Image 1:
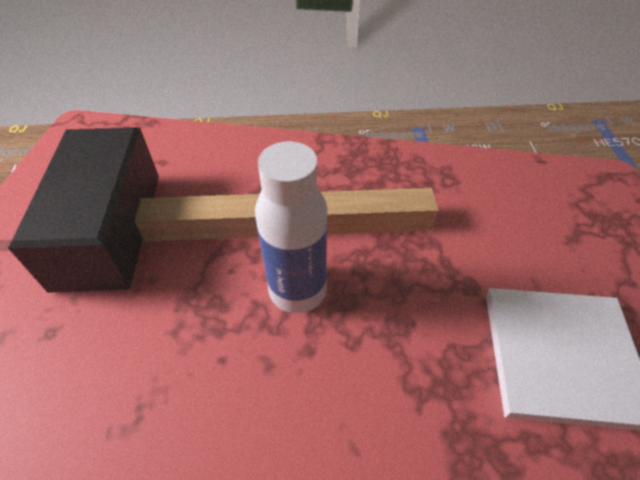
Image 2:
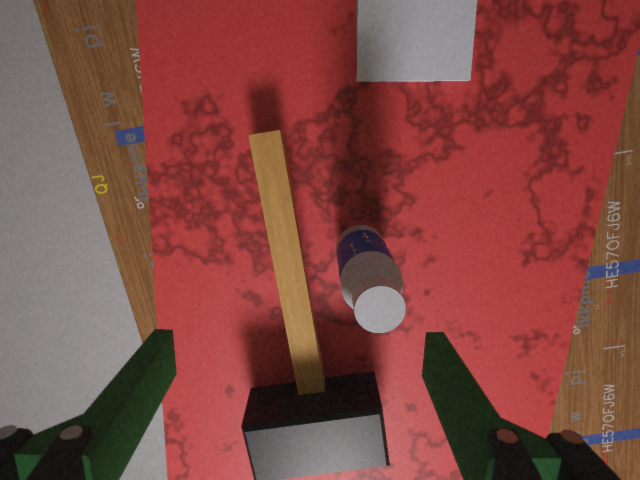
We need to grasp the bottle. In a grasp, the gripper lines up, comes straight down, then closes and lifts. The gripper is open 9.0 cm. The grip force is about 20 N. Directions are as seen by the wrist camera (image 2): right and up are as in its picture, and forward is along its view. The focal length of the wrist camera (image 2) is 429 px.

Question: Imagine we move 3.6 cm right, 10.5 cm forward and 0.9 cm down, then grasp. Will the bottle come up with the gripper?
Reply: No
